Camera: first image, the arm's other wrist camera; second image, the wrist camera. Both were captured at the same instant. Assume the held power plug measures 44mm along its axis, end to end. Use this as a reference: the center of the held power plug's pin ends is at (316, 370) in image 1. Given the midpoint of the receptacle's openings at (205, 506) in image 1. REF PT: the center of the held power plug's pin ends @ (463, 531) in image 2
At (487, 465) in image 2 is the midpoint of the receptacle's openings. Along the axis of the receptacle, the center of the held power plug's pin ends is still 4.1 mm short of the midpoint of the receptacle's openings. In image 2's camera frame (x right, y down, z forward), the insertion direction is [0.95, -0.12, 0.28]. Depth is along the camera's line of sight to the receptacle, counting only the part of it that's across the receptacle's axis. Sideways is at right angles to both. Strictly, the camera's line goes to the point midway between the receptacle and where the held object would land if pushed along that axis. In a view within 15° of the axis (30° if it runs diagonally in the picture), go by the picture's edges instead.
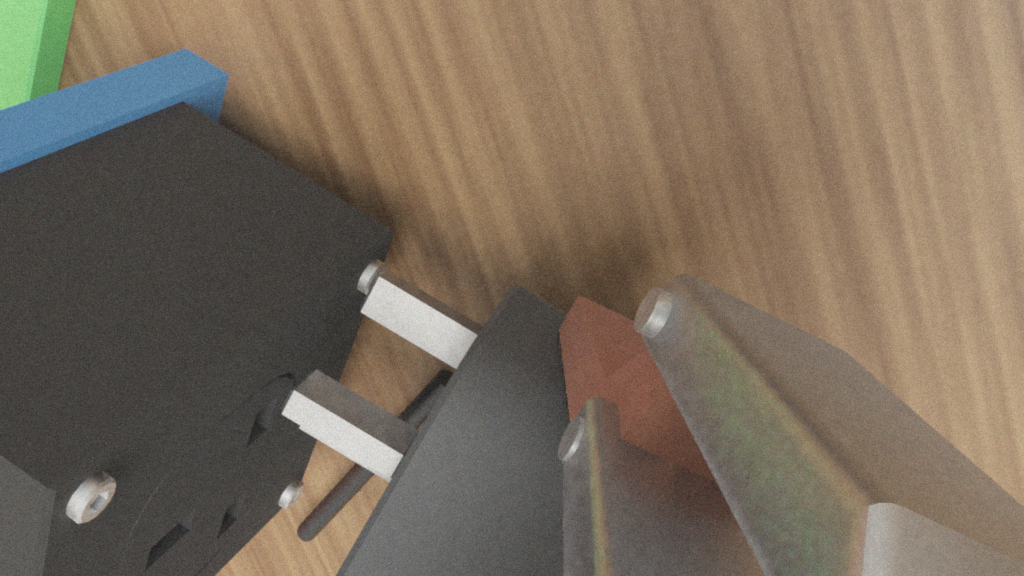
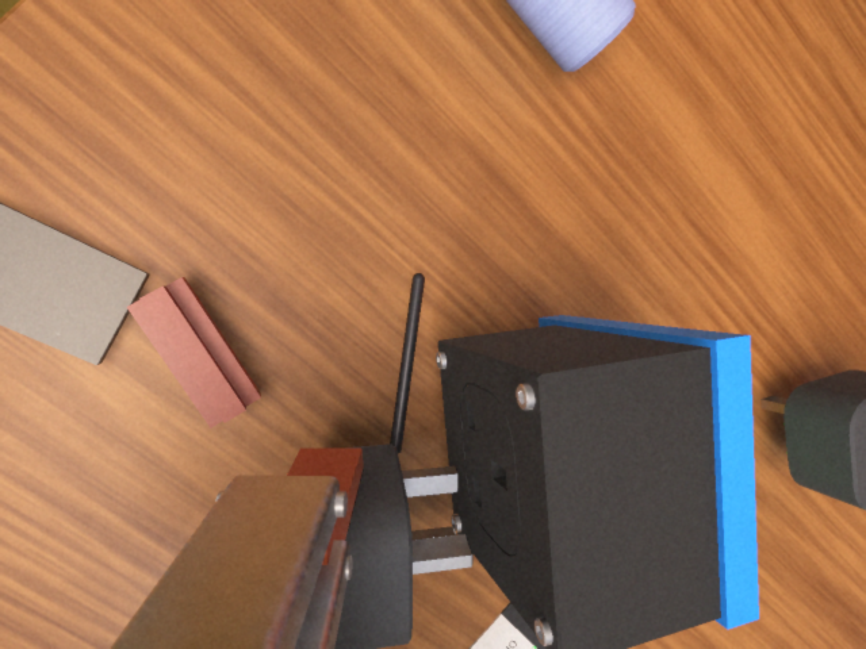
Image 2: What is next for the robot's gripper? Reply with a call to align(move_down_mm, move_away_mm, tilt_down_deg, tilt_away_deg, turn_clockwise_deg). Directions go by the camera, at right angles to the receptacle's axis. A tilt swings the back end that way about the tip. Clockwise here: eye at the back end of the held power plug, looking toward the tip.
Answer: align(-15.4, -20.9, 6, -5, -16)
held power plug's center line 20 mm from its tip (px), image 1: (437, 442)
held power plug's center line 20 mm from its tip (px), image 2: (393, 539)
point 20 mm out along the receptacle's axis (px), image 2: (413, 480)
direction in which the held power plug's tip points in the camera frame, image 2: [0.98, -0.05, 0.17]
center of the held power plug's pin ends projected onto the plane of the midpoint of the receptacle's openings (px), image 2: (477, 528)
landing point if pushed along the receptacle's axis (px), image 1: (293, 354)
